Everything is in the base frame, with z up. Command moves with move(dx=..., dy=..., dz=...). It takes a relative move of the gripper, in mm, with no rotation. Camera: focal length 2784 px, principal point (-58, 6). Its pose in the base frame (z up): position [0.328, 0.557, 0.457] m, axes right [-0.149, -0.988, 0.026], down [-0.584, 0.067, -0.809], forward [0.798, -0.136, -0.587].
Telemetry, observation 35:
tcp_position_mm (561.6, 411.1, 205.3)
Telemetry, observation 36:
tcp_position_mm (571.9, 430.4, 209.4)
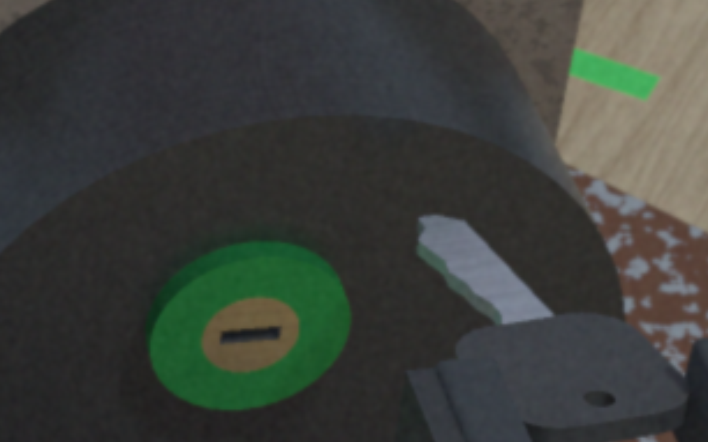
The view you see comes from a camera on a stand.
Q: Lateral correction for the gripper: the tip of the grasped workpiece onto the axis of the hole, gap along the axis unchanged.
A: move(dx=0.0, dy=22.0, dz=-25.3)
